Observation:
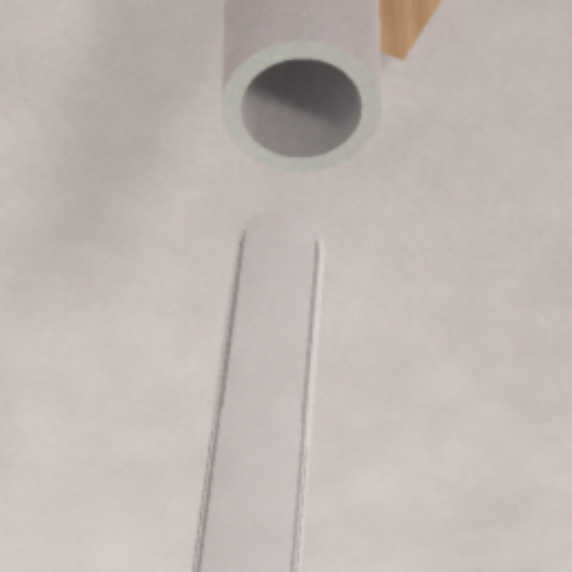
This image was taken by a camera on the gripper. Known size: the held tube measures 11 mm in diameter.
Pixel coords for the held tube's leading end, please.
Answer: x=279, y=251
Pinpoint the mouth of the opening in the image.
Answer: x=301, y=110
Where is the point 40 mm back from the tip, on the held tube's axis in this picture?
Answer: x=254, y=480
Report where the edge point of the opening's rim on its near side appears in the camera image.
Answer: x=302, y=58
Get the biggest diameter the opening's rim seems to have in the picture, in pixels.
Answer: 121 px
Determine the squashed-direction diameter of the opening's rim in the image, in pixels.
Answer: 99 px
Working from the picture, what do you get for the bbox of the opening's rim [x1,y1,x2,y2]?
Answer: [240, 58, 361, 157]
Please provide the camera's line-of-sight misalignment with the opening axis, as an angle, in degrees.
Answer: 42 degrees
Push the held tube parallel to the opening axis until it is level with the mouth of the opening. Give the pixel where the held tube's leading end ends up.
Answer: x=280, y=85
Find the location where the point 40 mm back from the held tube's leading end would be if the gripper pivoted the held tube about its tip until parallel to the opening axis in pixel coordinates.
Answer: x=275, y=531
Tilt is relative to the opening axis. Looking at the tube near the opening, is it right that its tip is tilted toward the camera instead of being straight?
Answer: No
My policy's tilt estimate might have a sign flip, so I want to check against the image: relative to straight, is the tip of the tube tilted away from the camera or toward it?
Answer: The tip is tilted away from the camera.
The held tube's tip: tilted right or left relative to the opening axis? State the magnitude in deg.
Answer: Right, 3 degrees
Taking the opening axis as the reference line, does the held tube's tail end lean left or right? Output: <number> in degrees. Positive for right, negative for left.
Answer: -3
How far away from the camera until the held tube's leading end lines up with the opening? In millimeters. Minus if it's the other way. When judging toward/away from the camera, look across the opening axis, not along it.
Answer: +3.9
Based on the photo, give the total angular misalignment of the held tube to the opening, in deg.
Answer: 12 degrees
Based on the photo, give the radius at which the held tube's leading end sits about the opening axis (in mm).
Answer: 4.7 mm
